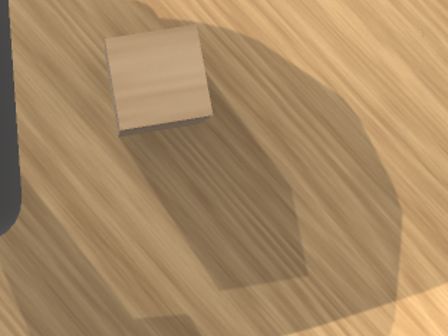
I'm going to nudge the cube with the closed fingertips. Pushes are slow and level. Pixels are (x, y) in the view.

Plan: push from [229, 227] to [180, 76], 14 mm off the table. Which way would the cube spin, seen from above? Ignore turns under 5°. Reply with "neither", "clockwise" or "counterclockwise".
counterclockwise

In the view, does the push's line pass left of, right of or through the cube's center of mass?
Right of it

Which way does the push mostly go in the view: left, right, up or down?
up
